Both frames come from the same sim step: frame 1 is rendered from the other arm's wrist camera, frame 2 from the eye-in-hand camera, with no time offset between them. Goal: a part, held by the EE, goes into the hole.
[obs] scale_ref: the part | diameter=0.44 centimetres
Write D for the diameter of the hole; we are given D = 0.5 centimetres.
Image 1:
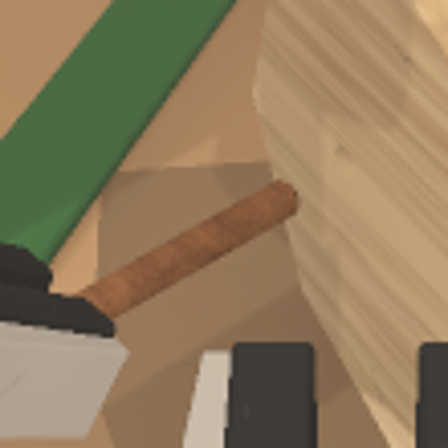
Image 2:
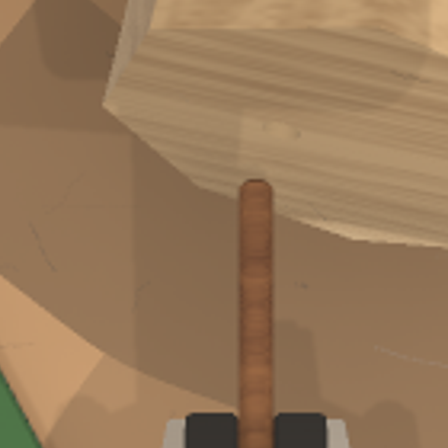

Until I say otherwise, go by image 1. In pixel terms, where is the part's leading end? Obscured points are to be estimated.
(290, 194)
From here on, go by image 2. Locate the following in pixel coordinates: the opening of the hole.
(280, 130)
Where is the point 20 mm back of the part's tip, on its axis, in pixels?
(255, 337)
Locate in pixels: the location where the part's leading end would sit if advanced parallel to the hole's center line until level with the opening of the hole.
(267, 136)
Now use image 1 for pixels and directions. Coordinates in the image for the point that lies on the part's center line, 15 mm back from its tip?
(187, 253)
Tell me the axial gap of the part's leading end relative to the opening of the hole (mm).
6
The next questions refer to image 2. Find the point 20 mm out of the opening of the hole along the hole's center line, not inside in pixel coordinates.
(244, 283)
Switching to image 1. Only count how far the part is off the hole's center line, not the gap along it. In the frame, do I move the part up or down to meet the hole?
up
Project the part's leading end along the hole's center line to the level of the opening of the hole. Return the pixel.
(338, 177)
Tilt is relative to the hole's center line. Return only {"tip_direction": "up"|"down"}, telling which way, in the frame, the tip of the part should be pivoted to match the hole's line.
{"tip_direction": "down"}
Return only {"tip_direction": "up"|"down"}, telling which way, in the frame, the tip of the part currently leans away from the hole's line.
{"tip_direction": "up"}
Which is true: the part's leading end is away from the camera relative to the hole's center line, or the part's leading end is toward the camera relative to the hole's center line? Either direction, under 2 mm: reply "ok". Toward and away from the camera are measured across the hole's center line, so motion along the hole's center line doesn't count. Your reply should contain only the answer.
away
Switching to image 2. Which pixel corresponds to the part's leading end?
(255, 183)
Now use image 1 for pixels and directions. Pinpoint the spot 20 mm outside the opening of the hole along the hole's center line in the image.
(186, 222)
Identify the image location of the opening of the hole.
(345, 165)
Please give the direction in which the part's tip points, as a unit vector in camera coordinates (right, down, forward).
[0.73, -0.50, 0.46]
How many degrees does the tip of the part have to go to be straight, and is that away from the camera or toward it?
10°, toward the camera
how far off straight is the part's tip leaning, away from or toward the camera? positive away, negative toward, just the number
+10°
